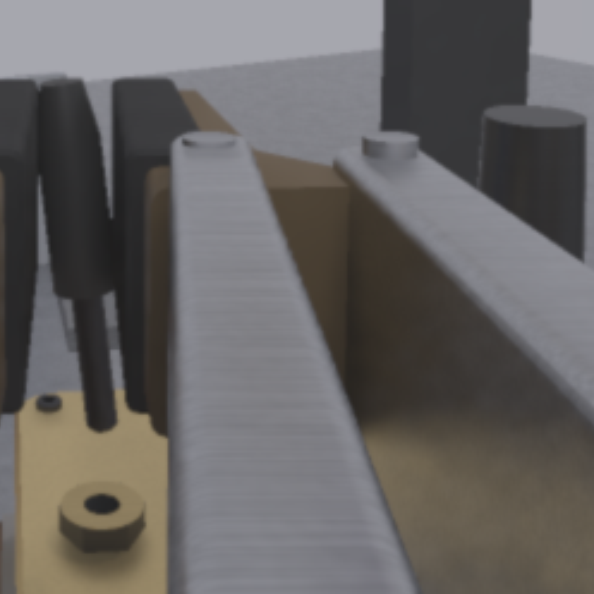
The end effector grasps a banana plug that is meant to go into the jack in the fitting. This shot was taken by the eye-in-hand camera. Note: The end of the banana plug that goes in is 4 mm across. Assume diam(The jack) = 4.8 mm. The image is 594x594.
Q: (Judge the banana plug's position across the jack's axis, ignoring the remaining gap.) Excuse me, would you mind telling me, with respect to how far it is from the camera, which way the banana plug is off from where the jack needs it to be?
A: Too near the camera
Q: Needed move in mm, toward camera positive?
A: -2.8 mm
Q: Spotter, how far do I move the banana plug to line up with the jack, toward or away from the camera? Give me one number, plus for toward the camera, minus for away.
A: -2.8 mm
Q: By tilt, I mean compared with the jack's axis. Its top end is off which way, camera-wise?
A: Away from the camera.
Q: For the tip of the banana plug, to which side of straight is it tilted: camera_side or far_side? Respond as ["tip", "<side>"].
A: ["tip", "camera_side"]
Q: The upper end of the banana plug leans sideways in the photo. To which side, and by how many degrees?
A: Left, 5.9°
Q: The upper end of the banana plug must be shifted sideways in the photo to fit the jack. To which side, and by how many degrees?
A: Right, 5.9°
